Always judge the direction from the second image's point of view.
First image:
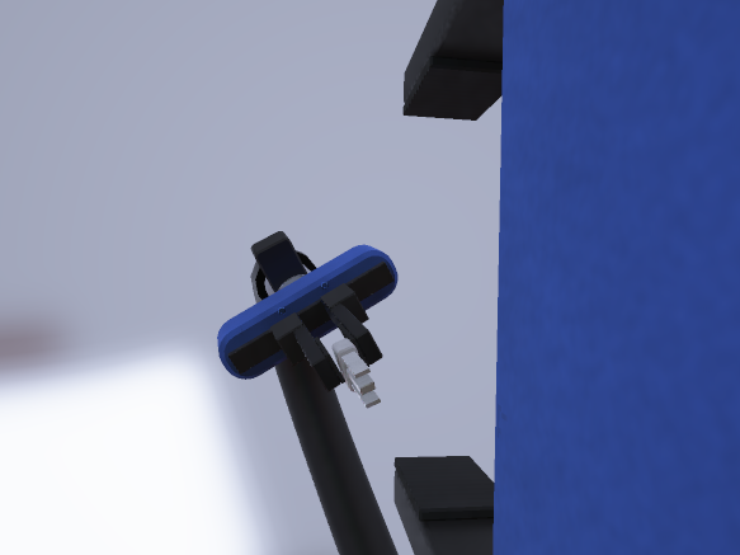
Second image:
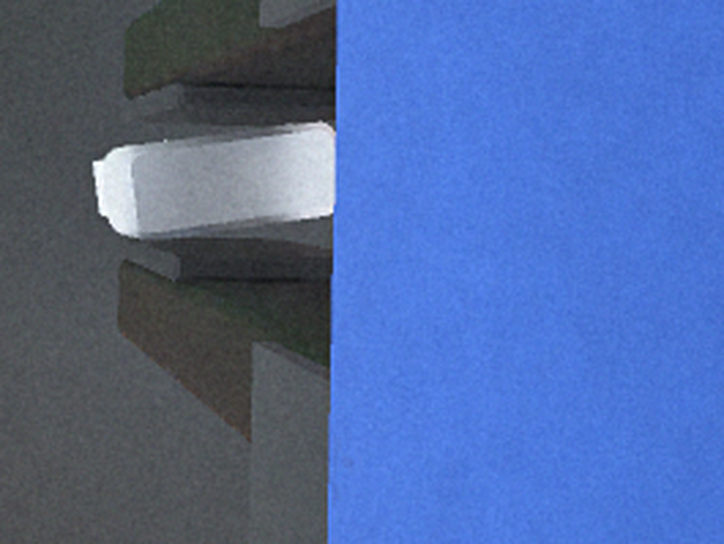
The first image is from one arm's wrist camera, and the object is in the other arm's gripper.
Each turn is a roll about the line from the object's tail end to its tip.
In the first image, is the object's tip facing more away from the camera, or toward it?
toward
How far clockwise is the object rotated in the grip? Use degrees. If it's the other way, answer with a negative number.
-9
